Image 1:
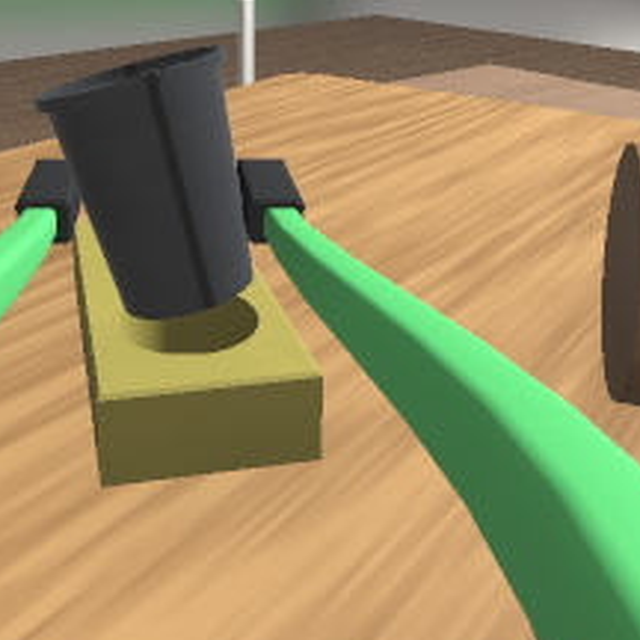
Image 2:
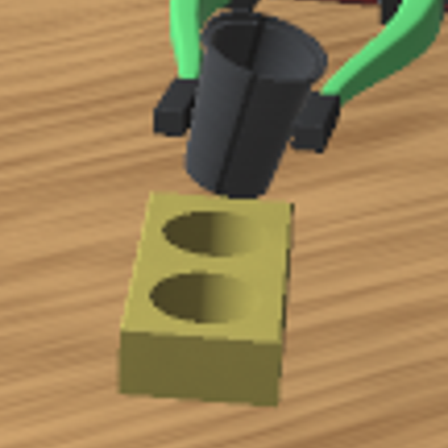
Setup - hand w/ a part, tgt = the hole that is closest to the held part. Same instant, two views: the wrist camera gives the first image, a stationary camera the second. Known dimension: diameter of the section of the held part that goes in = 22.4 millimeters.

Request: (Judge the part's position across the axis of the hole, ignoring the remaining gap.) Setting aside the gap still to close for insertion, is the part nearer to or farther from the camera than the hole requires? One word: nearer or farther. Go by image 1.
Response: nearer
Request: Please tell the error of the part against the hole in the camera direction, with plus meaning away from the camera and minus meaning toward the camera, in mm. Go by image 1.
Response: -11.2 mm
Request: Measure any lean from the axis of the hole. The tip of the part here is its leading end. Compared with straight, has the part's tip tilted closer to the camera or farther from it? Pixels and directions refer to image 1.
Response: Closer to the camera.
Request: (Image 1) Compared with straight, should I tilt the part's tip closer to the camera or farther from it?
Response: Farther from the camera.
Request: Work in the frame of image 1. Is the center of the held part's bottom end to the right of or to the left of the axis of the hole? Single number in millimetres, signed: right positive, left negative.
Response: 0.3
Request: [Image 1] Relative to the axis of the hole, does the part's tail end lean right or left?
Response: left
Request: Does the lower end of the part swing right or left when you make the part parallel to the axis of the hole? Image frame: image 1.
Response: left
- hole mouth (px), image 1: (187, 318)
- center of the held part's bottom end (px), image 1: (188, 289)
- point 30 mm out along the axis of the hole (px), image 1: (184, 163)
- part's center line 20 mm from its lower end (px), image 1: (157, 176)
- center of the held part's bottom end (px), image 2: (227, 173)
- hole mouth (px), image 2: (215, 233)
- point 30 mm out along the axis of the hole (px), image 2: (221, 120)
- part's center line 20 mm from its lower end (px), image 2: (247, 106)
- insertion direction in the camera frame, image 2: [-0.04, 0.97, 0.22]
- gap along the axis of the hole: 11.4 mm
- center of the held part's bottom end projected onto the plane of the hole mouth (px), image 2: (224, 215)
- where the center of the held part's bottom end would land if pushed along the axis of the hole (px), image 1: (189, 349)
